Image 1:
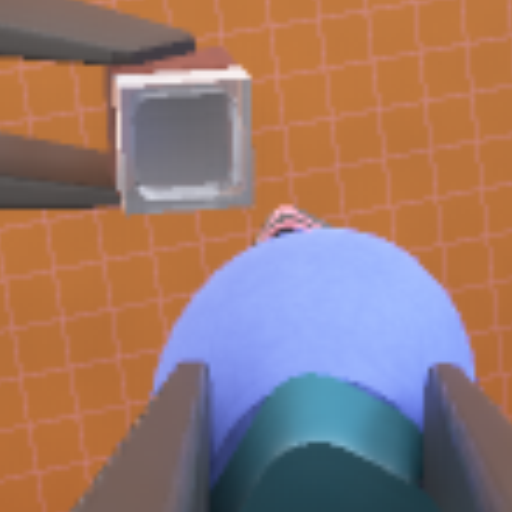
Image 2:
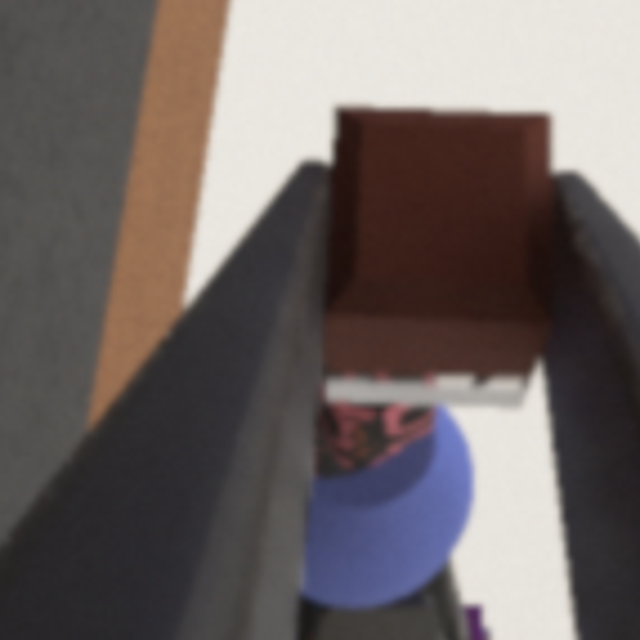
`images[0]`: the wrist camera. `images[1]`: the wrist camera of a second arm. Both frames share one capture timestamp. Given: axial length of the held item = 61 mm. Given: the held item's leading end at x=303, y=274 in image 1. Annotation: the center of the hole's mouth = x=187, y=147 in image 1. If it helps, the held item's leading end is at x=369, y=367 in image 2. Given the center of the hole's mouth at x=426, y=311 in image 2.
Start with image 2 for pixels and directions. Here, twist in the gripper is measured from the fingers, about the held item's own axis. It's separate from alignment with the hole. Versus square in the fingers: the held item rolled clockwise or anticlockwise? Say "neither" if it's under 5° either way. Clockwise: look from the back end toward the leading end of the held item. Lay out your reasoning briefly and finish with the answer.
Across its leading end, its midline runs from x=327, y=388 to x=410, y=346
Square in the fingers, that would run from x=321, y=367 to x=417, y=367
So it's rolled about 29° clockwise
=> Clockwise
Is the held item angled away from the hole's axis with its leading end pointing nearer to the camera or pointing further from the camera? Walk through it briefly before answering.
Leading end at x=369, y=367
50 mm back along its center line: x=361, y=540
If it were straight, that would be at x=363, y=474
The difference has a component of 67.1 px nearer to the camera
At about 8.29 px/mm, that's 67.1 / 8.29 = 8.1 mm
Its back end leans asin(8.1 / 50) = 9° that way, so its leading end points further from the camera
=> Further
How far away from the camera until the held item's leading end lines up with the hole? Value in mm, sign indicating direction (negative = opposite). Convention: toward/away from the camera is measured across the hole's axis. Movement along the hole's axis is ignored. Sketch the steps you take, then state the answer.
Image 2: leading end at x=369, y=367, hole at x=426, y=311
Image 1: leading end at x=303, y=274, hole at x=187, y=147
Let g be the gap along the axis, d the offset away from image 2's camera, and s the offset to the right in image 2
s ≈ -4.3 mm
In image 2 it looks 6.2 mm out along the axis: 0.29 g - 0.96 d - 0.05 s = 6.2
In image 1 it looks 15.2 mm out along the axis: 0.24 g + 0.38 d - 0.89 s = 15.2
Solving: g = 38.7 mm, d = 5.5 mm
=> -5.5
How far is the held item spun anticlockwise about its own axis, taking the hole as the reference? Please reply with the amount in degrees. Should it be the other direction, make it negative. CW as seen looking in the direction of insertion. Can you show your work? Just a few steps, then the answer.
Across its leading end, its midline runs from x=327, y=388 to x=410, y=346
Matched to the hole, that would run from x=321, y=365 to x=417, y=369
So it's rolled about 31° clockwise
=> -31
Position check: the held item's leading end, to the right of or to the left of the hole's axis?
Left
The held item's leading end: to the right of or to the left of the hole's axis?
Left
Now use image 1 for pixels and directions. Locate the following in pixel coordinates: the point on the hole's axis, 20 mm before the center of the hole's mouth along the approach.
x=211, y=188
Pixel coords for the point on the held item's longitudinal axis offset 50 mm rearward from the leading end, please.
x=315, y=491
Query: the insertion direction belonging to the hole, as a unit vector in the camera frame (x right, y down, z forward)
[-0.12, -0.28, 0.95]
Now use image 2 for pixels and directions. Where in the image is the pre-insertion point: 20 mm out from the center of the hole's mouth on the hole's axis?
x=416, y=378
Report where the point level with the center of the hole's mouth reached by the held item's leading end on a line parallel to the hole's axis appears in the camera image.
x=376, y=236
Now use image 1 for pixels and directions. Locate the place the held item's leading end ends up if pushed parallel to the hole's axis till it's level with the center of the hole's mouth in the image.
x=240, y=178
